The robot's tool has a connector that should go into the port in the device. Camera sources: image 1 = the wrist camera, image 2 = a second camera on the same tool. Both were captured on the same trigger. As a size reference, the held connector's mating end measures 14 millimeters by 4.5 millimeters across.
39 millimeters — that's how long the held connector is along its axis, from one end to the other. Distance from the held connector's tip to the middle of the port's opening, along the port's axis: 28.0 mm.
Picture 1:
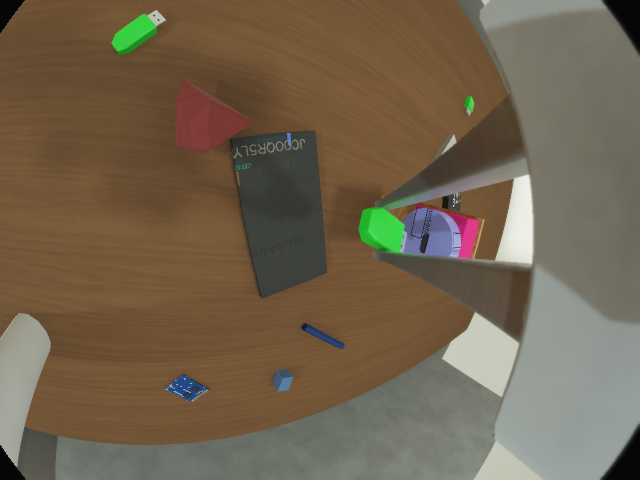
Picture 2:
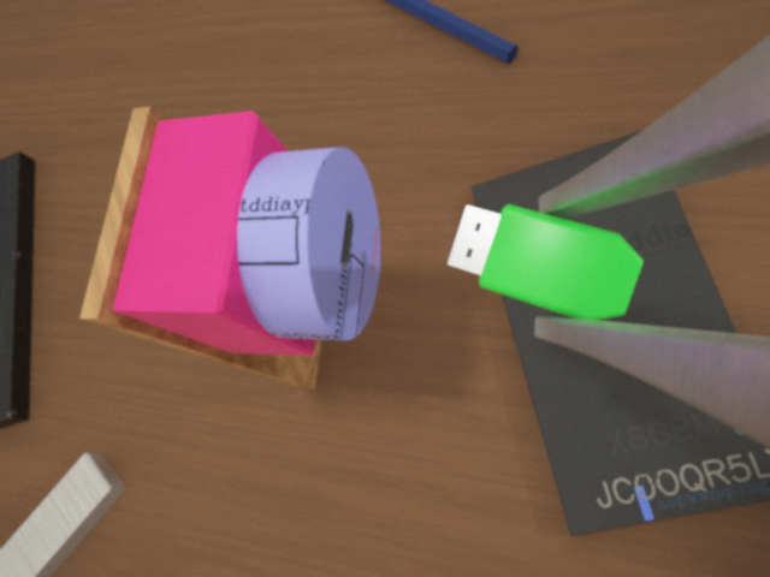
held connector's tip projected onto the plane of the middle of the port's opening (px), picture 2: [347, 238]
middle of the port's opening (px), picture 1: [424, 243]
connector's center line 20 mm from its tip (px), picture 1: [385, 232]
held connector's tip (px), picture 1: [402, 243]
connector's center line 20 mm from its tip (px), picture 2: [542, 261]
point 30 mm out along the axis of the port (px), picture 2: [467, 236]

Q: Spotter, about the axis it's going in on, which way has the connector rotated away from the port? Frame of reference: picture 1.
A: Counterclockwise

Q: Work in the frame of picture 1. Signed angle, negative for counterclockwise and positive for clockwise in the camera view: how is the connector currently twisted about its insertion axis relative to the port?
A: -16.0°
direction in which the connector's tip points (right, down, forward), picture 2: [-0.87, -0.31, 0.39]
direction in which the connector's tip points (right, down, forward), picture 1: [0.74, 0.32, 0.59]
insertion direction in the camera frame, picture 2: [-0.95, 0.00, 0.32]
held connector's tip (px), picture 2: [459, 236]

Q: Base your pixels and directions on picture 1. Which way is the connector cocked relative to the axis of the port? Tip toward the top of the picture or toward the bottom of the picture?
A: down

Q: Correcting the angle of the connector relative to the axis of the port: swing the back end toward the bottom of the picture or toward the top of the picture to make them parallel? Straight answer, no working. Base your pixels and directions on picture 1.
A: down
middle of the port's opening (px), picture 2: [347, 239]

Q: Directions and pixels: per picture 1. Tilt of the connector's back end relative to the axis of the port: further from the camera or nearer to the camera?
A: nearer
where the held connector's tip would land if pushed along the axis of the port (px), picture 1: [424, 243]
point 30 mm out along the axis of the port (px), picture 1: [400, 243]

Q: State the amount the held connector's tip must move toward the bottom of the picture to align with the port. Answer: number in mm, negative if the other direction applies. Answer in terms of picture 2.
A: 0.2

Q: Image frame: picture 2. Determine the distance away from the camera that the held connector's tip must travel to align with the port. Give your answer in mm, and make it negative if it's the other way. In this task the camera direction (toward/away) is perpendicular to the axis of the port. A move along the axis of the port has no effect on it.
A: 0.0
